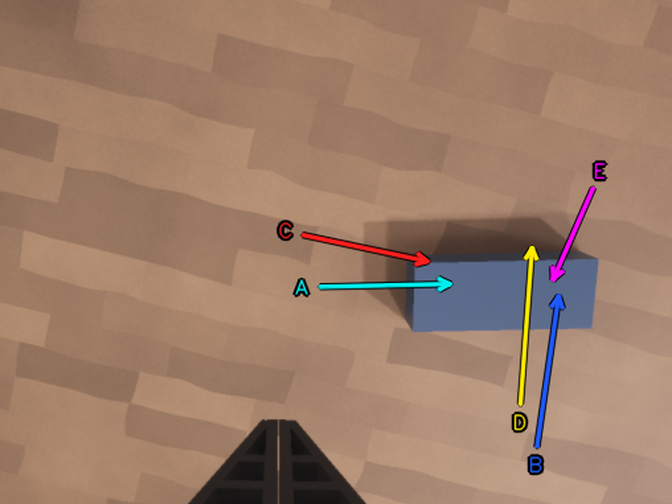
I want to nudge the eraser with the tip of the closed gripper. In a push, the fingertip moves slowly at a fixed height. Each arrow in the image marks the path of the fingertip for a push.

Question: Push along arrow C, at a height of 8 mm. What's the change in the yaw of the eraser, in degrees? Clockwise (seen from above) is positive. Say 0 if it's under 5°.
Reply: 0
